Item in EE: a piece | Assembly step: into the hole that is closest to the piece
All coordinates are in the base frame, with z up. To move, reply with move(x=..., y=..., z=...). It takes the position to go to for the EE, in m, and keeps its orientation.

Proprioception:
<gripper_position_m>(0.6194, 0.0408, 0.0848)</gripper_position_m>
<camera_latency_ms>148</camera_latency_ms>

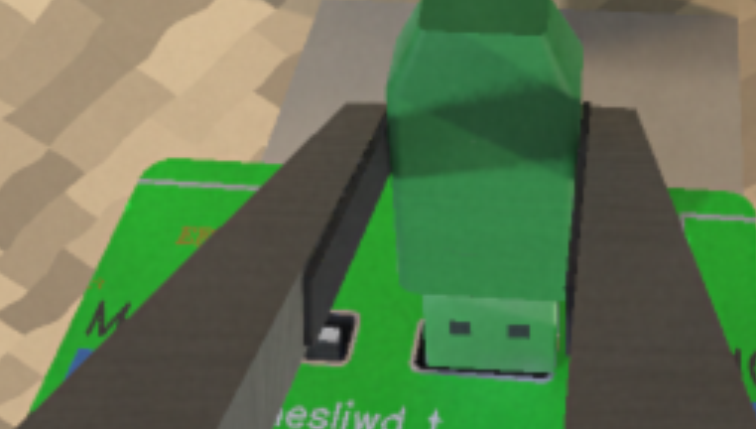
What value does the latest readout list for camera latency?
148 ms
